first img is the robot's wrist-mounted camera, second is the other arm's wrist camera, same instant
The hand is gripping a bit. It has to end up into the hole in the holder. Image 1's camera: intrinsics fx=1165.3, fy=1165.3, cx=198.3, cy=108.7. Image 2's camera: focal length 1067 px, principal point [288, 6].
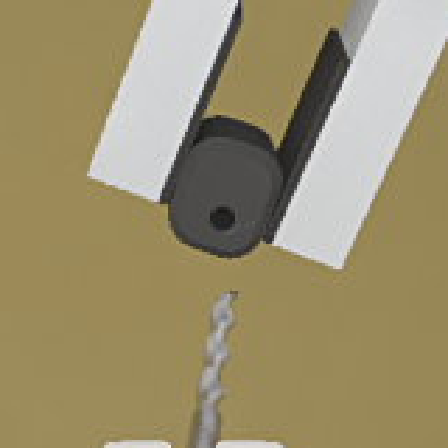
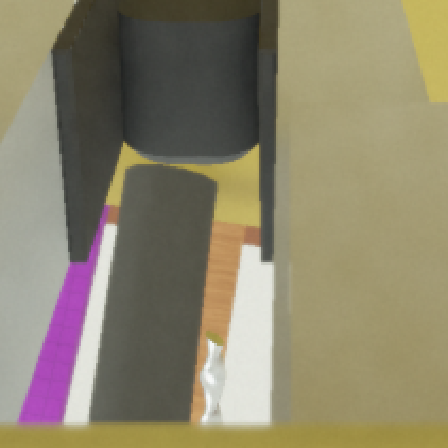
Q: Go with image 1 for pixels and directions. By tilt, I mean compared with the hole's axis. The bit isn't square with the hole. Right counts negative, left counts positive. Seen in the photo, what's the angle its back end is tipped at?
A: 6°

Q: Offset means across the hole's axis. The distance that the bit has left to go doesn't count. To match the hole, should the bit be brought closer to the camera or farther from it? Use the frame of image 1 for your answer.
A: Closer

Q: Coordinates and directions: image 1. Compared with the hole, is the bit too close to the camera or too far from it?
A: Too far

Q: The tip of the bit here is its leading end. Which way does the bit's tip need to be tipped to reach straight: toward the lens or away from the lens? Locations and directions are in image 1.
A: Away from the lens, by 4°.

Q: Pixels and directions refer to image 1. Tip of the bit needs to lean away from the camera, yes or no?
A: Yes
